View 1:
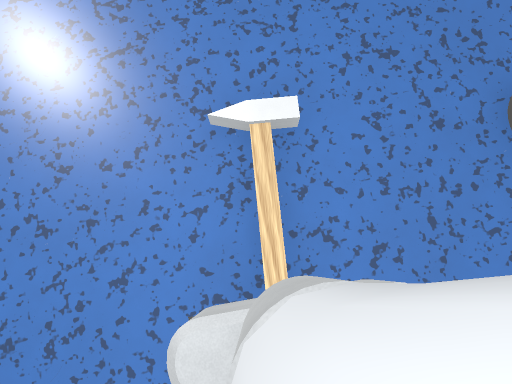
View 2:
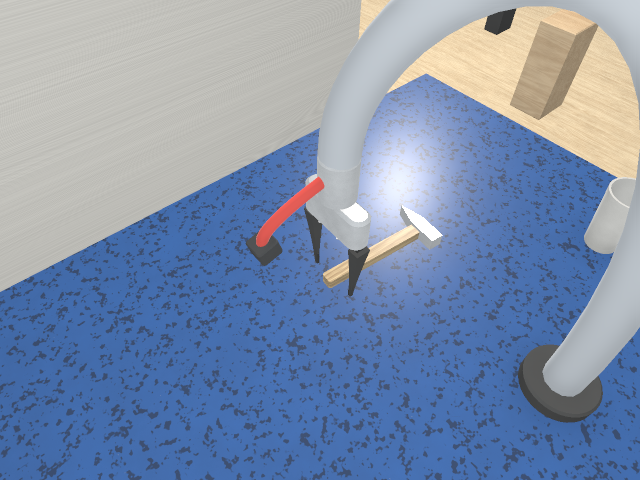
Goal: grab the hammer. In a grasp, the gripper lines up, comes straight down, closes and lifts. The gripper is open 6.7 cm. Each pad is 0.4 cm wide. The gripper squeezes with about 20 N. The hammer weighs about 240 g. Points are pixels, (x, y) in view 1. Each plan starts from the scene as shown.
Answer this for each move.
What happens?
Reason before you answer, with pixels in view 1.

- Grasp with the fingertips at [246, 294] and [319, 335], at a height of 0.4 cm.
Way in: clear.
The fingers overlap it by 1.1 cm from their tips.
They meet a corner or a slope.
That's too steep for friction to hold.
Answer: It slips out as the fingers close.

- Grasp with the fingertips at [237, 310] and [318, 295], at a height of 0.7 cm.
Way in: clear.
The fingers overlap it by 0.9 cm from their tips.
Width at the pads: 1.8 cm
Once gripped, the pads press on it about 5° from head-on.
Weight: about 240 g
Center of mass: [262, 126], 15.3 cm horizontally from the middle of where it's gripped
That's more twist than the pads can resist.
Answer: It swings in the fingers, since they grip too far from its center of mass.
